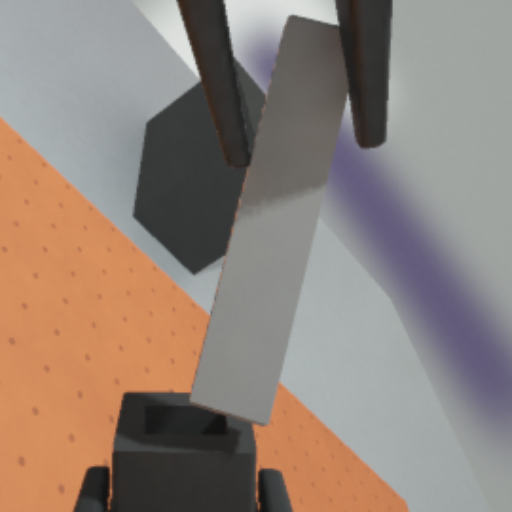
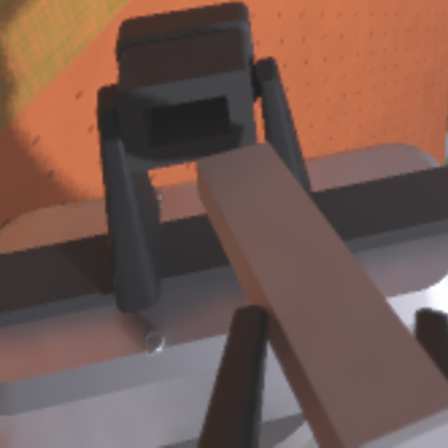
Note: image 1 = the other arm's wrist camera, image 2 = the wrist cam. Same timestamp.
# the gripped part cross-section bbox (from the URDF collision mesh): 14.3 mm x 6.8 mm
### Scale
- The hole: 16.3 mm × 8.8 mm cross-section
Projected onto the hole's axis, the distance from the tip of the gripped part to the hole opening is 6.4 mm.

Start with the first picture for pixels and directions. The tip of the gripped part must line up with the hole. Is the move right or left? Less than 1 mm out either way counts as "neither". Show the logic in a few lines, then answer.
Tip at (227, 410), hole at (185, 419)
Gap along the axis ≈ 6.4 mm
Pushed straight in, it lands at (226, 443)
Its miss has a component of 42.0 px right
Scale that way ≈ 5.32 px/mm
Offset = 42.0 / 5.32 = 7.9 mm
Answer: Left
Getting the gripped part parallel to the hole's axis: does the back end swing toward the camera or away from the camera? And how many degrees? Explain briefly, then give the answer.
If it were straight, the gripped part would be seen about 58° from end-on
It's seen about 70° from end-on
Its back end leans 70 - 58 = 12° away from the camera, so its tip points toward the camera
Answer: Toward, 12°
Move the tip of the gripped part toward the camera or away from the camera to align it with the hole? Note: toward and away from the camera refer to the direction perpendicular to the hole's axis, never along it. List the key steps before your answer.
The first picture: tip at (227, 410), hole at (185, 419)
The second picture: tip at (232, 165), hole at (188, 121)
Let g be the gap along the axis, d the offset away from the first picture's camera, and s the offset to the right in the first picture
s ≈ 7.9 mm
In the first picture it looks 1.6 mm out along the axis: 0.84 g + 0.55 d - 0.02 s = 1.6
In the second picture it looks 8.3 mm out along the axis: 0.57 g - 0.81 d - 0.09 s = 8.3
Solving: g = 6.4 mm, d = -6.6 mm
Answer: Away
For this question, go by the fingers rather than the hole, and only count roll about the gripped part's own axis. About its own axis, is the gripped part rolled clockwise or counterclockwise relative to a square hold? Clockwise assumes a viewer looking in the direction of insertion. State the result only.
Counterclockwise
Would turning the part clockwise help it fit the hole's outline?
No.
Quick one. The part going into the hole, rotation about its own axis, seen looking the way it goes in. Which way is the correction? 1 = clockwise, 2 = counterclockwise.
2
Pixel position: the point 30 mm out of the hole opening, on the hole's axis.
(187, 269)
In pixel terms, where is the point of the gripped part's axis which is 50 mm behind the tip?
(293, 143)
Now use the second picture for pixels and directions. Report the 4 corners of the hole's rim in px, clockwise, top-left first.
(142, 110), (226, 95), (232, 133), (149, 148)
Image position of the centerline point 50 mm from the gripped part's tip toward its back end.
(329, 325)
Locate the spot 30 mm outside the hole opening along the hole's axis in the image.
(186, 236)
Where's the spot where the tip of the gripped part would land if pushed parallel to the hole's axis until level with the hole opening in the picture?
(230, 144)
